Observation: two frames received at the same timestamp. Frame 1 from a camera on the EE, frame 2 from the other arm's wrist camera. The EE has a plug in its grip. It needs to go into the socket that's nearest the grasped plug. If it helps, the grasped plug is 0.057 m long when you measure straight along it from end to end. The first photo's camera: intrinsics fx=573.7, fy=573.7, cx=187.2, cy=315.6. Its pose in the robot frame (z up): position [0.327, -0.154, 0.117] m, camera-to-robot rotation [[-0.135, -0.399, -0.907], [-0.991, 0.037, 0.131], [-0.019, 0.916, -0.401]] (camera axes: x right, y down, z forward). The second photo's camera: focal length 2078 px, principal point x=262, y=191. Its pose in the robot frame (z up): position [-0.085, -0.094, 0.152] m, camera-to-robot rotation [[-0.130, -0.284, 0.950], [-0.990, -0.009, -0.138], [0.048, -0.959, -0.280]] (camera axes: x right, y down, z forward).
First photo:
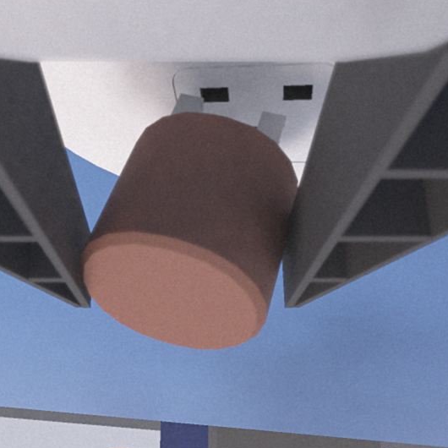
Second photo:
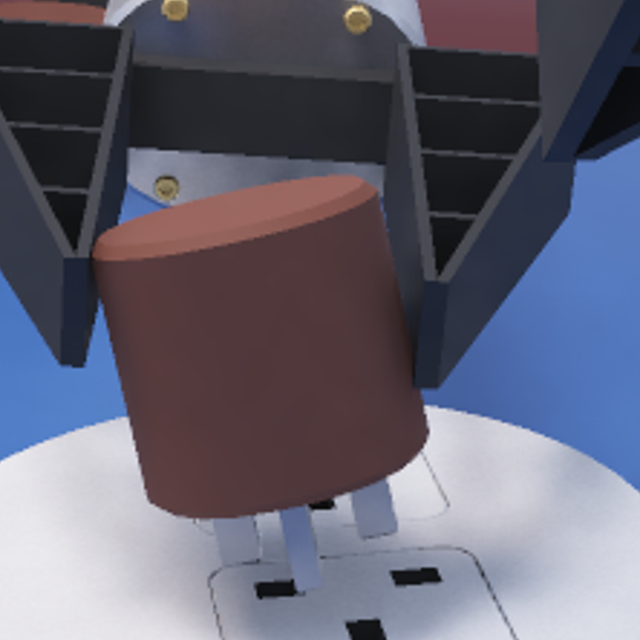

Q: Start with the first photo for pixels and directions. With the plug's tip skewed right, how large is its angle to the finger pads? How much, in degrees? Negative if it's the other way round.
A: +16
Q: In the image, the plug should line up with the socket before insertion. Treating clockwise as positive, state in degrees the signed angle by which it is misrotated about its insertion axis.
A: +8°
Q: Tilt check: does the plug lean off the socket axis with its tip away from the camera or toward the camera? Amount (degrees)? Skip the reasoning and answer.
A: away, 9°
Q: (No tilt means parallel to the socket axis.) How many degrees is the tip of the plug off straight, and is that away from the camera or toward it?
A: 9°, away from the camera
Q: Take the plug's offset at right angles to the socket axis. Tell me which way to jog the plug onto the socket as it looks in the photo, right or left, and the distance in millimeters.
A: Right, 7 millimeters
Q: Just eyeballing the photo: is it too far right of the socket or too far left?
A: It's too far left.
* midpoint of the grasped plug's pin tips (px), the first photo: x=229, y=138
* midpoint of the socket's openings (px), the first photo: x=256, y=119
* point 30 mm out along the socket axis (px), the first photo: x=251, y=209
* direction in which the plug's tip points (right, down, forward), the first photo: [0.28, -0.81, 0.51]
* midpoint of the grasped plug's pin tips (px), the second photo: x=310, y=567
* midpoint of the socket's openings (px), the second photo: x=358, y=611
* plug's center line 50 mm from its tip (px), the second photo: x=240, y=252
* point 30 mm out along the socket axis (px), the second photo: x=355, y=431
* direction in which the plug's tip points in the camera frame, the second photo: [0.22, 0.97, 0.14]
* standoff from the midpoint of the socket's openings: 8 mm
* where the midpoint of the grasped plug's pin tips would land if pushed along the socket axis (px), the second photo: x=311, y=611
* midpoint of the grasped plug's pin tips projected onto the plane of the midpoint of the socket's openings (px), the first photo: x=231, y=116
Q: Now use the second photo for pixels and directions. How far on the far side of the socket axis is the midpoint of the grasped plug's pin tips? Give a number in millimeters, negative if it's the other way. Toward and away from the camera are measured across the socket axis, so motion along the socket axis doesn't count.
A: 0
